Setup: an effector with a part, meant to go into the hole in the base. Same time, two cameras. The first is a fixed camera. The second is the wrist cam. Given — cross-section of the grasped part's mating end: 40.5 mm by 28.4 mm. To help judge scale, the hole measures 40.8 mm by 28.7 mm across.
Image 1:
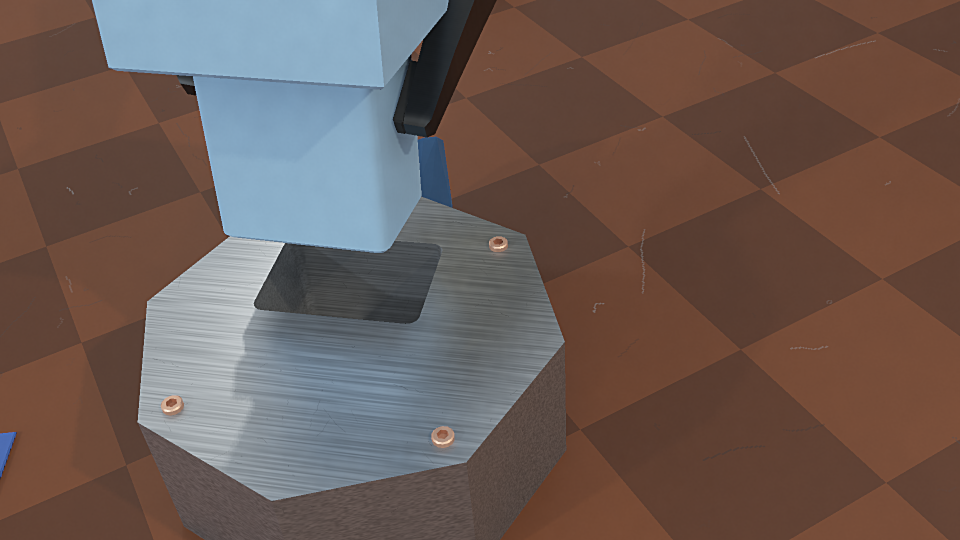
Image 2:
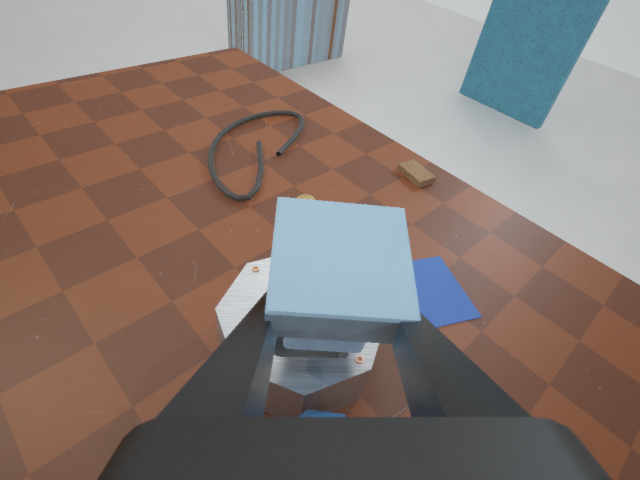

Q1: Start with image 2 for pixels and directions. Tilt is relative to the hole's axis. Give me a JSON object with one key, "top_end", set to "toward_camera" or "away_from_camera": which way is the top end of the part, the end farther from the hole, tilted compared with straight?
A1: {"top_end": "toward_camera"}

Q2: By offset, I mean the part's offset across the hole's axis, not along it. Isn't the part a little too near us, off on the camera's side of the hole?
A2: Yes

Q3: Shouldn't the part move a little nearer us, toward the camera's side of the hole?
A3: No

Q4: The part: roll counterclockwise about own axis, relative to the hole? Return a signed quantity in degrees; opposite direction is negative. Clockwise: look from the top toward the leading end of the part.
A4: -2

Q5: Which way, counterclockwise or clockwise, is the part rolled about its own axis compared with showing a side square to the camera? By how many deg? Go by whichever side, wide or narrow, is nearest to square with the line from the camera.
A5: 14 degrees counterclockwise
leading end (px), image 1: (325, 216)
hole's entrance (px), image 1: (349, 275)
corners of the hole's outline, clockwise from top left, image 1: (290, 232), (444, 244), (416, 324), (250, 308)
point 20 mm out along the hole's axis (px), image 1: (336, 211)
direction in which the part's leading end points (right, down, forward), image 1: [0.03, 0.84, 0.55]
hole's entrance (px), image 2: (310, 334)
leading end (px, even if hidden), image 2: (323, 326)
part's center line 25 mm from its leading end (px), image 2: (329, 303)
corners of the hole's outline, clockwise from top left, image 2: (275, 311), (344, 314), (349, 358), (273, 356)
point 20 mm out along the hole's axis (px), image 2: (314, 313)
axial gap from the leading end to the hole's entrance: 14.6 mm
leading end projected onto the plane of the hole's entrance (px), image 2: (320, 340)
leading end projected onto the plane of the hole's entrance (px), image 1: (335, 262)
